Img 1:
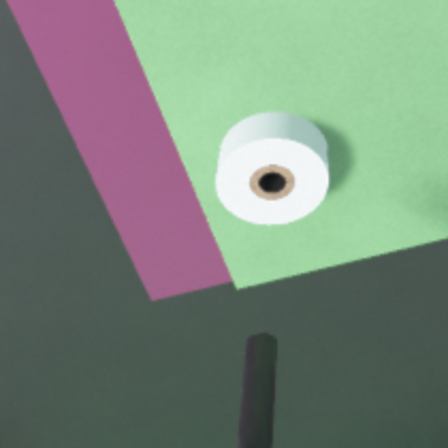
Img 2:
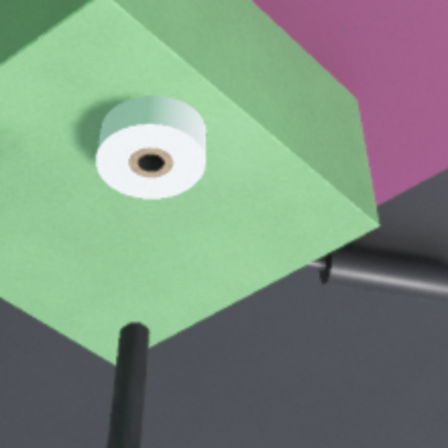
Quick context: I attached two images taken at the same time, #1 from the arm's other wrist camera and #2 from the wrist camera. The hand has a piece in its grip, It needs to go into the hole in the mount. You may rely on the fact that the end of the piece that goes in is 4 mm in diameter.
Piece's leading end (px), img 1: [261, 339]
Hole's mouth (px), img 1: [272, 182]
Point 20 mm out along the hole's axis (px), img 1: [264, 298]
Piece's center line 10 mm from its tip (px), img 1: [256, 420]
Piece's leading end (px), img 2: [135, 327]
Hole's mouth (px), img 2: [151, 162]
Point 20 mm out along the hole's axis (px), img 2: [139, 283]
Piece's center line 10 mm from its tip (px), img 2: [127, 411]
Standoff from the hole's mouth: 26 mm
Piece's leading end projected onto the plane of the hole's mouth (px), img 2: [151, 163]
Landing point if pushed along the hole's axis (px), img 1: [272, 182]

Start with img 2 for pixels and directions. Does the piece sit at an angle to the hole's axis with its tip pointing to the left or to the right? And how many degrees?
0 deg
